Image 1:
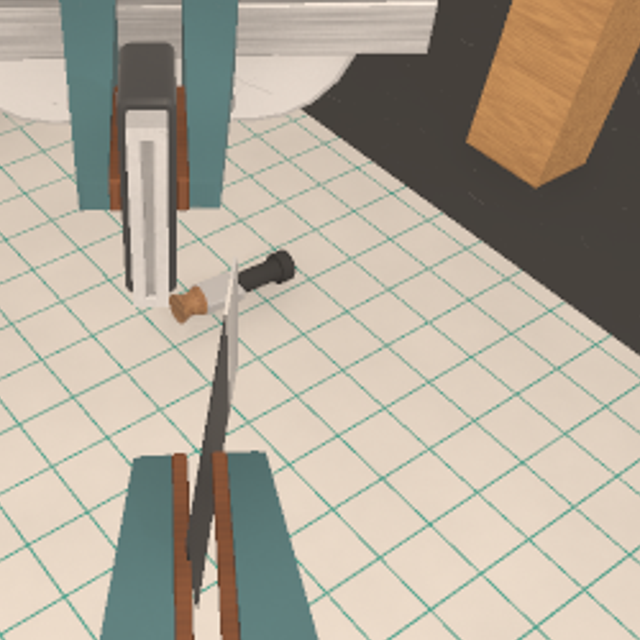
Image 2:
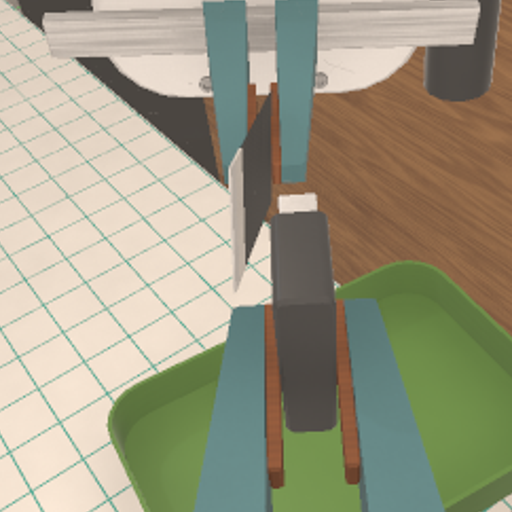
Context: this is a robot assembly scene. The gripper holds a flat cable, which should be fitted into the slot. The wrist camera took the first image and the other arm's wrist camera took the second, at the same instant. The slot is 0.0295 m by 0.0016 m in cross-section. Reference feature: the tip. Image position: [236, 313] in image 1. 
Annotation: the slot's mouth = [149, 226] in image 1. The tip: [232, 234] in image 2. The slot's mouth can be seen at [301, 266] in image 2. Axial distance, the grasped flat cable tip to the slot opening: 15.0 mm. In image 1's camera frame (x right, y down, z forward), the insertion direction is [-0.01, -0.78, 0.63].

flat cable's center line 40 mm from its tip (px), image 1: [196, 554]
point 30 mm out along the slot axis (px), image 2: [294, 159]
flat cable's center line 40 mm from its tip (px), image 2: [268, 153]
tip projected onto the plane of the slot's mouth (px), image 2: [231, 291]
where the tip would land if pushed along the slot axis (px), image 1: [230, 253]

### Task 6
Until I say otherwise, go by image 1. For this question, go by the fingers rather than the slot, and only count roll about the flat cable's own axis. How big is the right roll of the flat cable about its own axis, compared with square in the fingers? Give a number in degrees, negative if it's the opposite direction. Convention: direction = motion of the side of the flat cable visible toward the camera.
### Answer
-1

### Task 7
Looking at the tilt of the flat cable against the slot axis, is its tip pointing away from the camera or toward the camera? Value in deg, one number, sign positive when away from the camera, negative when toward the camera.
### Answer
-15

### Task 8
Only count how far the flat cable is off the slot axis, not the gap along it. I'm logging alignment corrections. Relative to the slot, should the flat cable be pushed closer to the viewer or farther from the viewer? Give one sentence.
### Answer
It should be pushed closer to the viewer.

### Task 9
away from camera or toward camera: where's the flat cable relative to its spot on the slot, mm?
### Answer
away from camera, 6 mm

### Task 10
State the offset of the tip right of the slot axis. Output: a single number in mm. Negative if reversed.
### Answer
13

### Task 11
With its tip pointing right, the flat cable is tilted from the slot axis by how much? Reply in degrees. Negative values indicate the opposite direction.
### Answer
11

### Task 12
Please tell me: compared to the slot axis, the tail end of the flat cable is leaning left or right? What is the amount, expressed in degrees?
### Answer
left, 11 degrees

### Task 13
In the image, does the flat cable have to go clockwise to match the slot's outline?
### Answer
Yes.

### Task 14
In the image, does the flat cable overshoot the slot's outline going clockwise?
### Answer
No.
